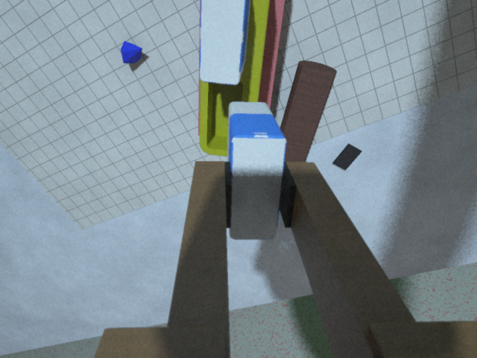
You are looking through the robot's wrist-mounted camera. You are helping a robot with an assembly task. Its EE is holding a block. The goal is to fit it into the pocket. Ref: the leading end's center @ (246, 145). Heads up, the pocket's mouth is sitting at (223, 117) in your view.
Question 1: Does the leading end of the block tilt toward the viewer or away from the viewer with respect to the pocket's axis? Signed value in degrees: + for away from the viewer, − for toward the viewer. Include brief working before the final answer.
Leading end at (246, 145)
50 mm back along its center line: (255, 187)
If it were straight, that would be at (238, 198)
The difference has a component of 13.3 px toward the viewer
At about 1.93 px/mm, that's 13.3 / 1.93 = 6.9 mm
Its rear end leans asin(6.9 / 50) = 8° that way, so its leading end points away from the viewer
So: 8

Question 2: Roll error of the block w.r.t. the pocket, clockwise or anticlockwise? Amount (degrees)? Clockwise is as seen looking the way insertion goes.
anticlockwise, 3°

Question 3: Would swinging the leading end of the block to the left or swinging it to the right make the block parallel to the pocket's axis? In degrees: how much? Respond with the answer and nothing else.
right, 6°
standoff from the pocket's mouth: 38.5 mm
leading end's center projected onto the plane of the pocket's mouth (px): (250, 118)
